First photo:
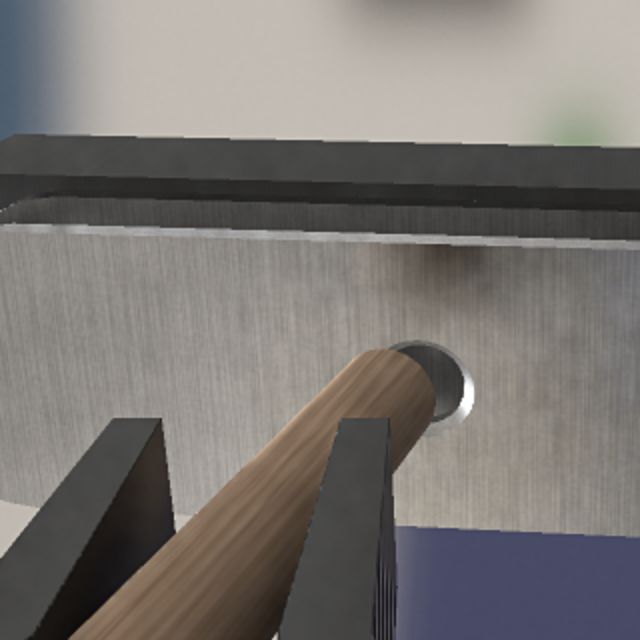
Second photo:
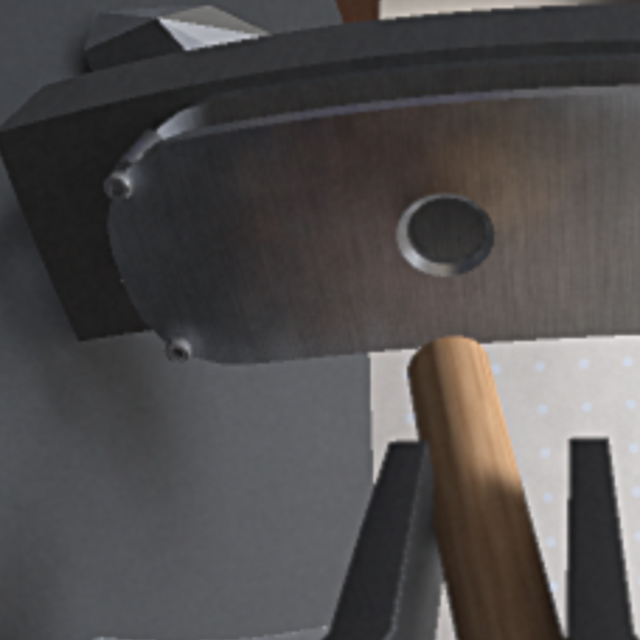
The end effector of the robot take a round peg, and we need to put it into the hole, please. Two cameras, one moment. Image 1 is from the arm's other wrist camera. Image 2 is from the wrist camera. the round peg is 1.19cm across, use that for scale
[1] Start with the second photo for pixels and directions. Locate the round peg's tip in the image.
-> (448, 368)

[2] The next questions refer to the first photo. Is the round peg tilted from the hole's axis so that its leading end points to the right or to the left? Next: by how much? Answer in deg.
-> right, 11 degrees

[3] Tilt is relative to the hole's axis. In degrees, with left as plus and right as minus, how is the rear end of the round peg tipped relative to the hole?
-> +11°

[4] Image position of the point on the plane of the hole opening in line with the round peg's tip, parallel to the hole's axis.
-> (416, 322)

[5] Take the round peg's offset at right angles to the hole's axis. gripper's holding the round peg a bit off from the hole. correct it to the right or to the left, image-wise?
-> to the right

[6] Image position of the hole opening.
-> (420, 389)

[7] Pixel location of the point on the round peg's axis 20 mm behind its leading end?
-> (314, 480)

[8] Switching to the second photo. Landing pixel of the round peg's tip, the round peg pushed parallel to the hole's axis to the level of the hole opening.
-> (453, 289)

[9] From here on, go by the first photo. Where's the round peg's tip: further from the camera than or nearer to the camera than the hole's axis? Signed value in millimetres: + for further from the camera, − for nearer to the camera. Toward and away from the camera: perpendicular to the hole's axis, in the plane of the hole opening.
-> -9.6

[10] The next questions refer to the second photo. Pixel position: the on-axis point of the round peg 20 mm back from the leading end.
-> (470, 471)

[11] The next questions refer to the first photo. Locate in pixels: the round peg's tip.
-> (387, 396)

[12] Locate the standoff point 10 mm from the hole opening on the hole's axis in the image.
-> (407, 427)

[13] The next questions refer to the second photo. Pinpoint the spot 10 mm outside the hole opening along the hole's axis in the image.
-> (442, 270)

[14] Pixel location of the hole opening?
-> (445, 236)

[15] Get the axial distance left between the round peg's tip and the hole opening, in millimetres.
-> 20.1 mm
